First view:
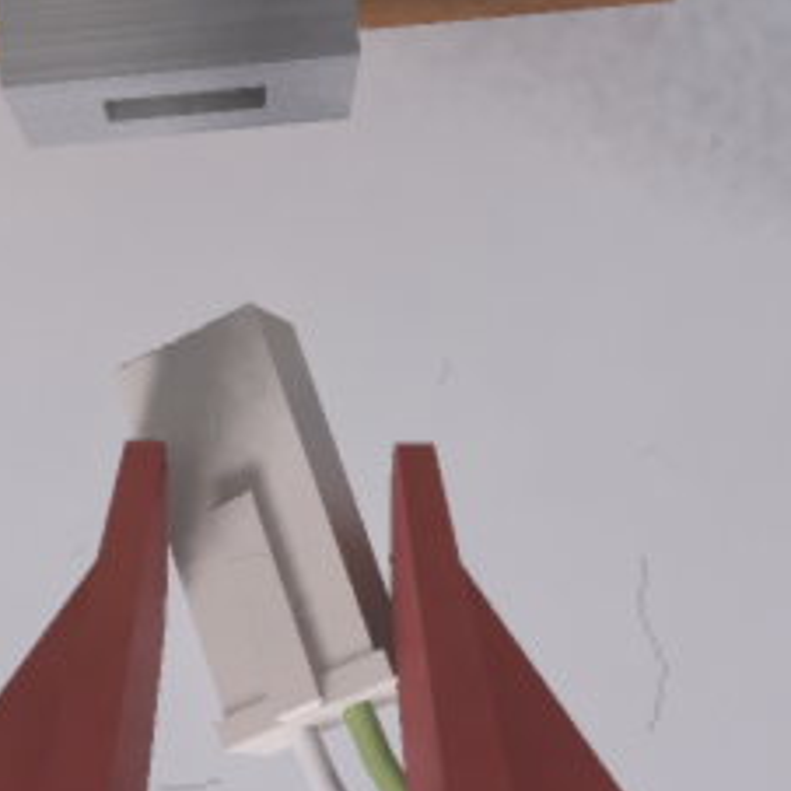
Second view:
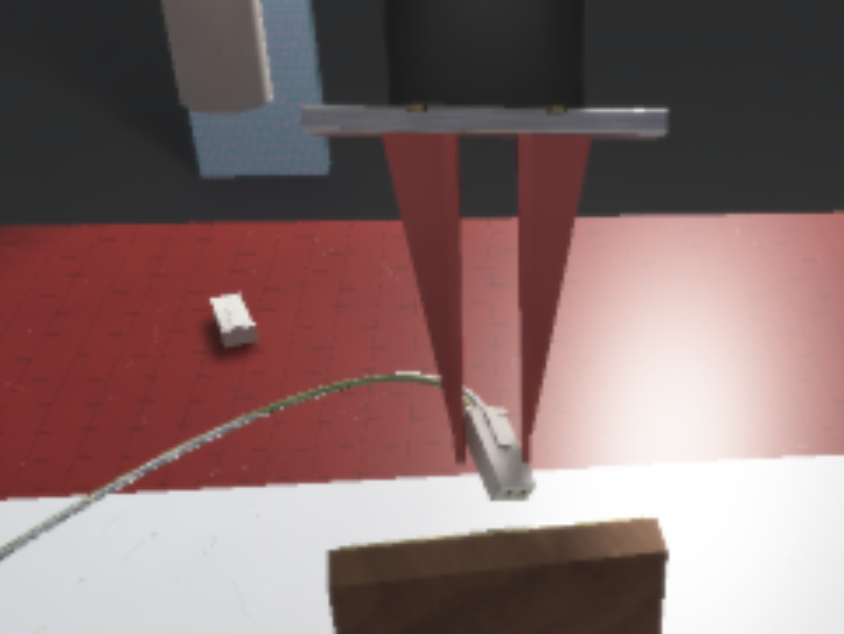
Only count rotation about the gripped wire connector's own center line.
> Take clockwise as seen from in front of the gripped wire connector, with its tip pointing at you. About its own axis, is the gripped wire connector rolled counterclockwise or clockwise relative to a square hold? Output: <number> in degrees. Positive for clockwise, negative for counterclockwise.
+26.1
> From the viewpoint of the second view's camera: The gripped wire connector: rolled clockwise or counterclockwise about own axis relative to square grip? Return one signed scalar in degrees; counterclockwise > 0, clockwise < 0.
-26.1
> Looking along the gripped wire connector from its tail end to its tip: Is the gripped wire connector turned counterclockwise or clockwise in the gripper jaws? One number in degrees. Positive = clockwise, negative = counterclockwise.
-26.1
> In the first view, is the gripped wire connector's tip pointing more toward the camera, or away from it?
away
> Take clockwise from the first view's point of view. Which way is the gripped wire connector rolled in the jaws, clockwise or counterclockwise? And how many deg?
26.1° counterclockwise
